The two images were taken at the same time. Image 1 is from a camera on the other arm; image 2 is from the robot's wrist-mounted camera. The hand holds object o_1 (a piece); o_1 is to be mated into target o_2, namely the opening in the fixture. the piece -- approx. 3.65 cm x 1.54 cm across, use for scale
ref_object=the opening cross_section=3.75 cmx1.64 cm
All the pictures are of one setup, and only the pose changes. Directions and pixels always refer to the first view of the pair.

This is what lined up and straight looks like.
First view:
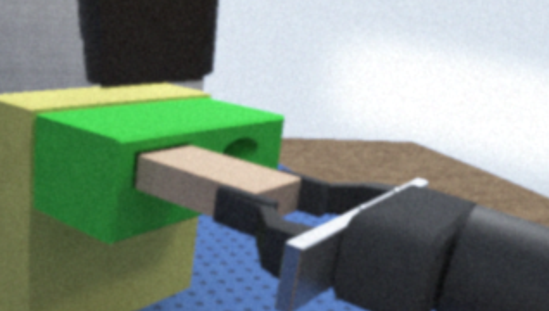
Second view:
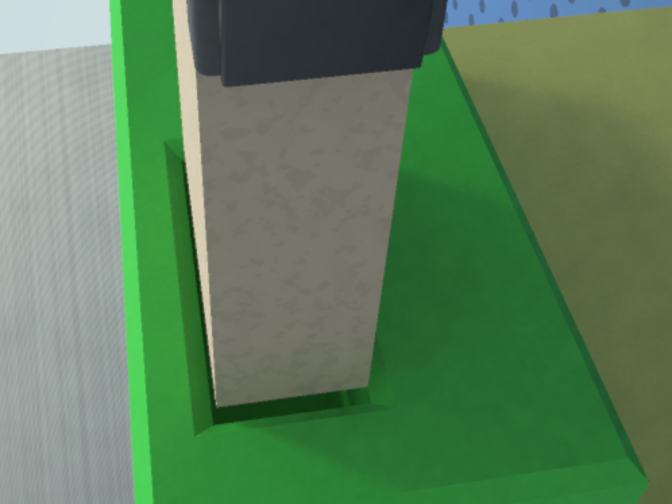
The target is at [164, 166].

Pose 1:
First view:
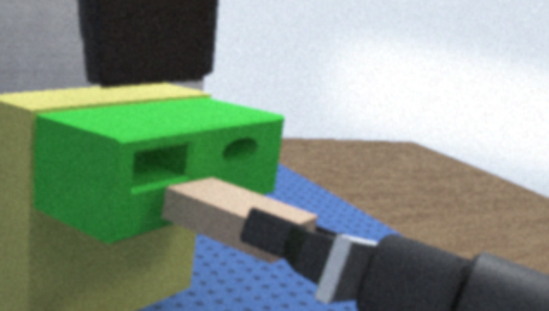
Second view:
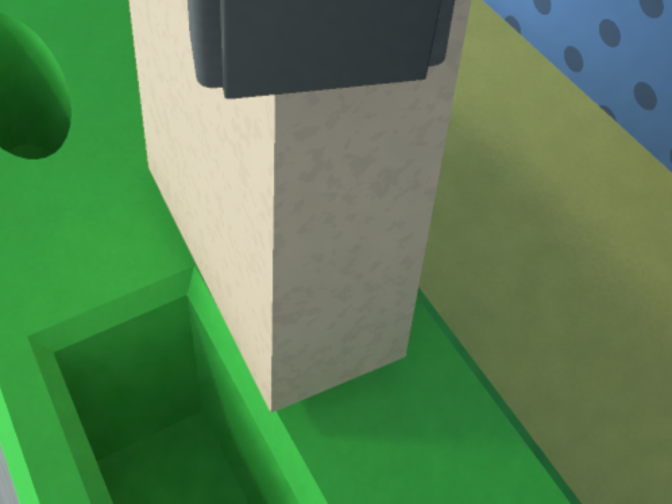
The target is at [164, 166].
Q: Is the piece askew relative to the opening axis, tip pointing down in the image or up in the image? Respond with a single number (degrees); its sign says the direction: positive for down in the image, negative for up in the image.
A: -1
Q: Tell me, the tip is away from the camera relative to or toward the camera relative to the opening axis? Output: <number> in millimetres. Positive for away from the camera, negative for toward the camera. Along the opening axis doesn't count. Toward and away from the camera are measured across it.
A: 21.3
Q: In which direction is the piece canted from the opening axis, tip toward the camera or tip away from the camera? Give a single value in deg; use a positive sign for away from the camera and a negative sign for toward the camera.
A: -2
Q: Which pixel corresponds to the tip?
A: [187, 196]
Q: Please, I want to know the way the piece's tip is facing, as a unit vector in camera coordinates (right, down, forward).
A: [-0.72, -0.29, 0.63]

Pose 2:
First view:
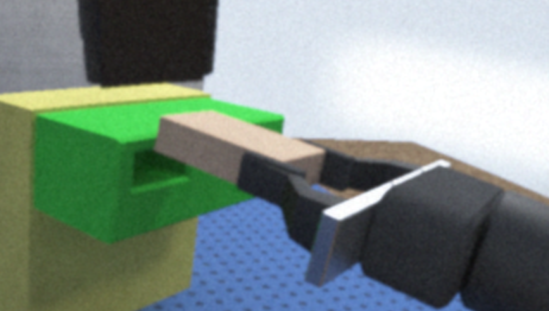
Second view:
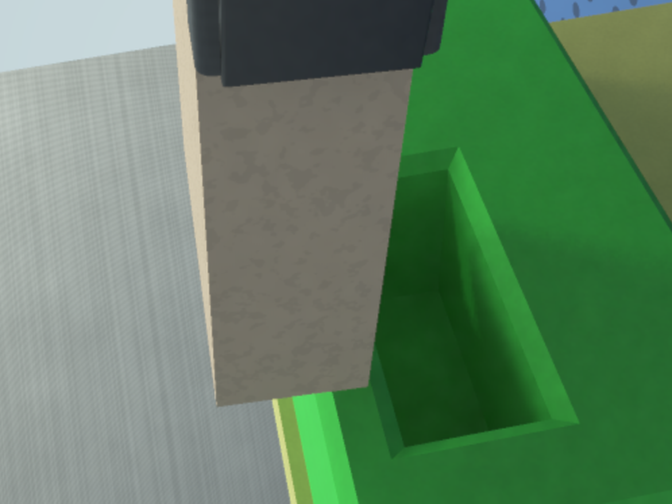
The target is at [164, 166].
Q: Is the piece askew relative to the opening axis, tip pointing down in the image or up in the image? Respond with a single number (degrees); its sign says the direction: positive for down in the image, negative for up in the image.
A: -4
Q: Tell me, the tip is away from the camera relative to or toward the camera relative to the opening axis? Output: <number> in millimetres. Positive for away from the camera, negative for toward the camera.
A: -4.1
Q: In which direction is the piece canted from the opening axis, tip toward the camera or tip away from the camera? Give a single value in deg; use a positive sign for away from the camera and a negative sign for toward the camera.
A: -1
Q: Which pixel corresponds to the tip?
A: [183, 129]
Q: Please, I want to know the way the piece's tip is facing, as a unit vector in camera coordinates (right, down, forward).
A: [-0.70, -0.34, 0.62]

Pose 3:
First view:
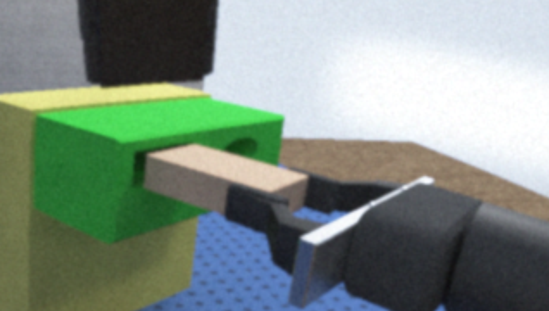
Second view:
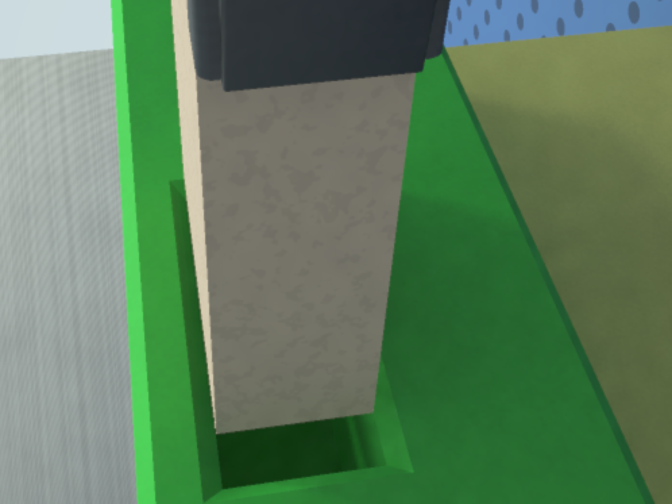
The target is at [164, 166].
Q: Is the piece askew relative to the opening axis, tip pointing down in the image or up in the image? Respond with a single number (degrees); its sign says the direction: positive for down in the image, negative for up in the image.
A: 1
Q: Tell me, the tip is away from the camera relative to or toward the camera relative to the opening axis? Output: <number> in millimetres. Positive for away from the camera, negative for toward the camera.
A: 2.2
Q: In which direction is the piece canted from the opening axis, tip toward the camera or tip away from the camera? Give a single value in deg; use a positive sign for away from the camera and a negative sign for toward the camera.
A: -4
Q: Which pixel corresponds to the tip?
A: [170, 165]
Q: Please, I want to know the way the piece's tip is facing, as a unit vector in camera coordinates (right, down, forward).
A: [-0.76, -0.26, 0.60]

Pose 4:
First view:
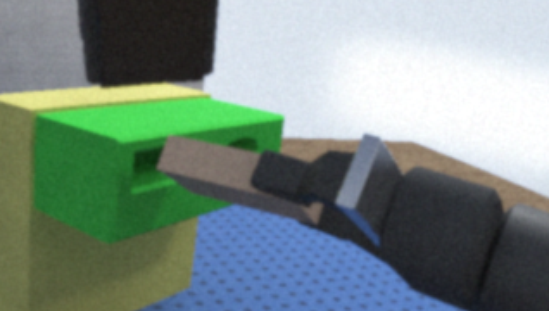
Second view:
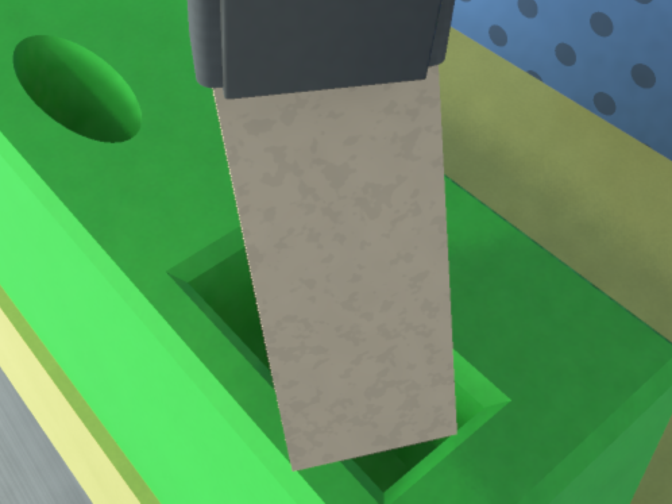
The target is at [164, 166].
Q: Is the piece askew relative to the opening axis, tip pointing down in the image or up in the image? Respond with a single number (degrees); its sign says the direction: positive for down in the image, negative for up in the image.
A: 4
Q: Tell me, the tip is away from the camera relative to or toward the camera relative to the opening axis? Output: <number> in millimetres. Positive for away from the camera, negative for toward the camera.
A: -7.7
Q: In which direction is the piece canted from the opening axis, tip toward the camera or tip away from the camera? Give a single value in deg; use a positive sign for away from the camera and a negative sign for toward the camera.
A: -9
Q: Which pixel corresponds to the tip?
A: [180, 165]
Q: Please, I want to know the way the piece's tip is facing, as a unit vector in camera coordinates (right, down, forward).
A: [-0.82, -0.22, 0.53]

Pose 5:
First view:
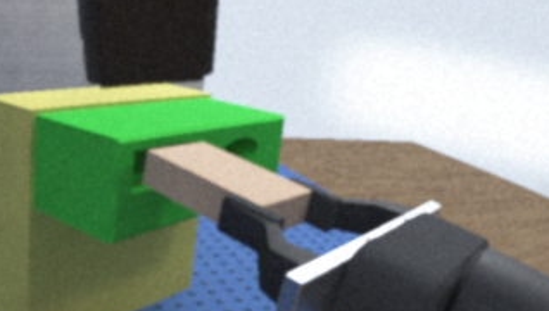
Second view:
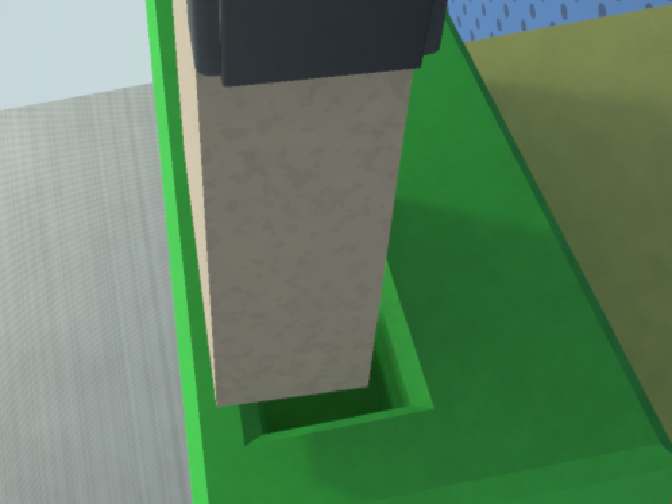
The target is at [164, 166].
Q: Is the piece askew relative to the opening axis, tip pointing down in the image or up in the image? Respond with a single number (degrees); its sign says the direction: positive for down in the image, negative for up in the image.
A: -7
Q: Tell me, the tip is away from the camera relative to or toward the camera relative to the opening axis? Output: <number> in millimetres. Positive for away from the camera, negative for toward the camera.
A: -3.5
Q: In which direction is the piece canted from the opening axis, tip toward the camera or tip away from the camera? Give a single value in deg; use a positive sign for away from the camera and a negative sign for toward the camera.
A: 0
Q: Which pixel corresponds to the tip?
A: [173, 161]
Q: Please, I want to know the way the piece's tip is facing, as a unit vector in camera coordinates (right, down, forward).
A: [-0.67, -0.37, 0.64]
